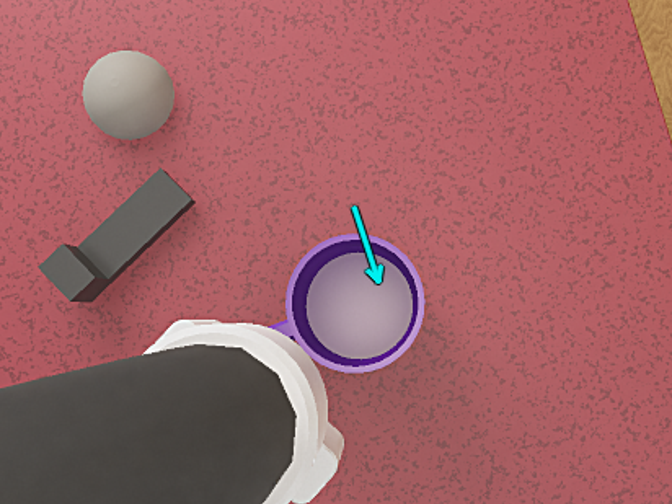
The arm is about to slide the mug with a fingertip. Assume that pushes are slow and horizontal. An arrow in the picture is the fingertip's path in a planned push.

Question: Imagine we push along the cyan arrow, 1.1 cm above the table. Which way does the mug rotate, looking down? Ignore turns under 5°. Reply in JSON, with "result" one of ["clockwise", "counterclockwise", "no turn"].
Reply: {"result": "clockwise"}
